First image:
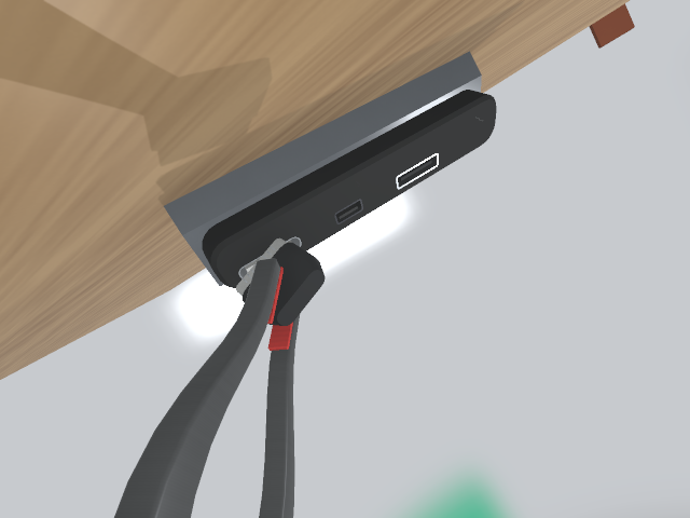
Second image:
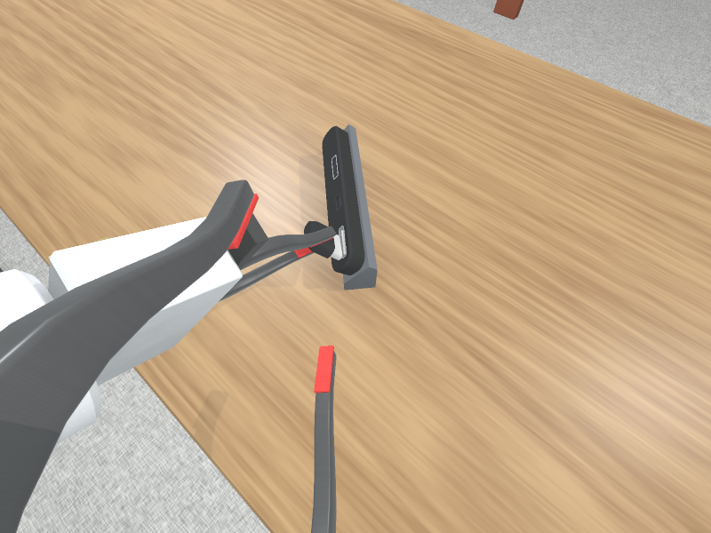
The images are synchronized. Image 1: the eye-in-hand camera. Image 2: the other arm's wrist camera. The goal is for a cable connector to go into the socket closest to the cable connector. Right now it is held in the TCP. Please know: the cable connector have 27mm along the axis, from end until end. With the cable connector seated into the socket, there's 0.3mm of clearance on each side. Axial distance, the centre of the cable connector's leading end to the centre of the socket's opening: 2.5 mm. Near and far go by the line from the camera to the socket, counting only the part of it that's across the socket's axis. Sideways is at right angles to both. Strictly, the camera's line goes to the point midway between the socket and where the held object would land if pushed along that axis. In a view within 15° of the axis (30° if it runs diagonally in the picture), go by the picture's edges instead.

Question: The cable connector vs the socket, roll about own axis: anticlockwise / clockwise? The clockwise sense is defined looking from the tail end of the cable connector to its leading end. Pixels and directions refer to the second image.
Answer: anticlockwise
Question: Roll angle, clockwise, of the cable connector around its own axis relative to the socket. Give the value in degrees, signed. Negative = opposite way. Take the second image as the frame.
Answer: -17
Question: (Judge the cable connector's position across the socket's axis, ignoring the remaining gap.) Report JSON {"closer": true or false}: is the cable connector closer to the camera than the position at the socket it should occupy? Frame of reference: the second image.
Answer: {"closer": true}
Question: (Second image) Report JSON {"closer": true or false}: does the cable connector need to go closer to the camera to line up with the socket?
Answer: {"closer": false}
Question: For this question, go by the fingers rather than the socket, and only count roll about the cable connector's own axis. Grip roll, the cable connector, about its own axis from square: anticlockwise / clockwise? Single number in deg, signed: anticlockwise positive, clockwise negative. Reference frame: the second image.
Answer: +16
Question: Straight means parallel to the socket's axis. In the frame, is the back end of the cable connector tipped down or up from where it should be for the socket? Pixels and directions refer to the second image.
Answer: up
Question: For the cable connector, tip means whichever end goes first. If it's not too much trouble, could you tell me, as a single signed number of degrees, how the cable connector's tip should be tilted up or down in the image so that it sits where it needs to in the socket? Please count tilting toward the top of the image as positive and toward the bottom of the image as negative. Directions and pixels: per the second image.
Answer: +7°
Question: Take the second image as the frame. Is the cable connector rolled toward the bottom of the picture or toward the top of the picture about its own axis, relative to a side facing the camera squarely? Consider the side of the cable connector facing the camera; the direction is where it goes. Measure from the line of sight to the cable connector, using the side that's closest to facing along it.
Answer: down
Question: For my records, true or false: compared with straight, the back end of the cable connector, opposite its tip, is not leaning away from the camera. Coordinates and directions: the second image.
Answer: False
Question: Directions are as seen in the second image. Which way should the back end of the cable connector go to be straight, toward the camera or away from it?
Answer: Toward the camera, by 8°.
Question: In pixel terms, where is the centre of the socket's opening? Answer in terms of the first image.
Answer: x=271, y=258
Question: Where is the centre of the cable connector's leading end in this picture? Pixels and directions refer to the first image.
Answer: x=260, y=265
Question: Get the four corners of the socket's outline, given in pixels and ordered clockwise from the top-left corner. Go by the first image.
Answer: x=237, y=270, x=297, y=235, x=301, y=246, x=244, y=280
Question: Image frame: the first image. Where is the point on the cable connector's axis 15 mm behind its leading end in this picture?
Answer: x=282, y=282
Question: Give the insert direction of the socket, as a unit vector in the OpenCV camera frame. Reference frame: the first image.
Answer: [-0.53, -0.52, 0.67]
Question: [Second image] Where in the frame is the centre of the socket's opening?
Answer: x=342, y=241
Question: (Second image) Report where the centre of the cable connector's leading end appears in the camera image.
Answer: x=338, y=247
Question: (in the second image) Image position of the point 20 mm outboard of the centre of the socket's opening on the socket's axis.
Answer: x=319, y=234
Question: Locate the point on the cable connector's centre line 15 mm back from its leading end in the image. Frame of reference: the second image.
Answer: x=321, y=239
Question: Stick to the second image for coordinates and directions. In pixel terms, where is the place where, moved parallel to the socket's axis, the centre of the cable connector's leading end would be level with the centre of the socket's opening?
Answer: x=341, y=248
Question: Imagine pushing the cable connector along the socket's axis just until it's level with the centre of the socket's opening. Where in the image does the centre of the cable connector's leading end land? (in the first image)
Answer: x=258, y=262
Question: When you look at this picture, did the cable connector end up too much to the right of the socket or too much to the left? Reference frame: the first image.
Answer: left
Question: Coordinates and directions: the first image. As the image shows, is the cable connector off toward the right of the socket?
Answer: No
